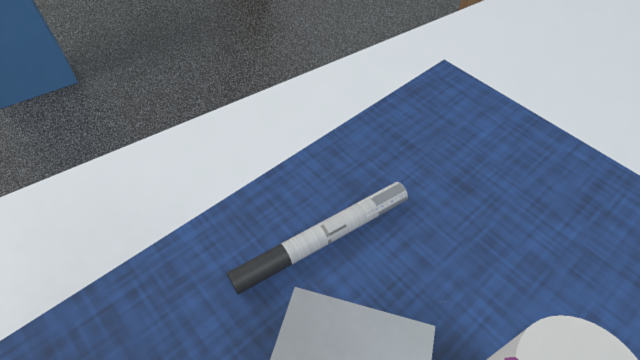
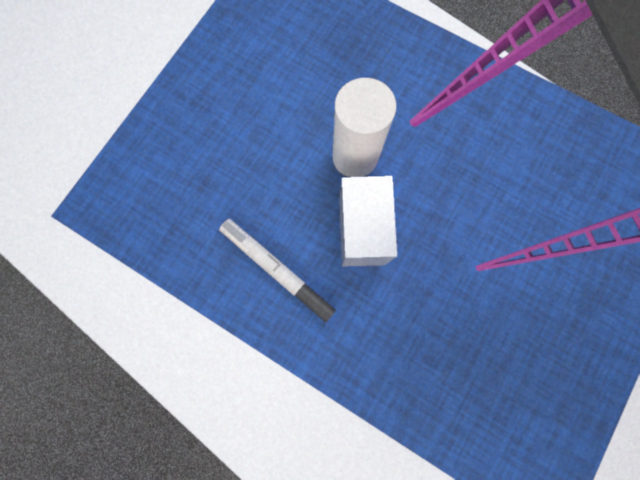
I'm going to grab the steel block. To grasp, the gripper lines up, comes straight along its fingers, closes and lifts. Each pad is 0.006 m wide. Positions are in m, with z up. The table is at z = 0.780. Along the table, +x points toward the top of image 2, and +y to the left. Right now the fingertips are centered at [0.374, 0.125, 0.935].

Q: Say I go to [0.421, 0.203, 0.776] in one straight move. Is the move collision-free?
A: No.
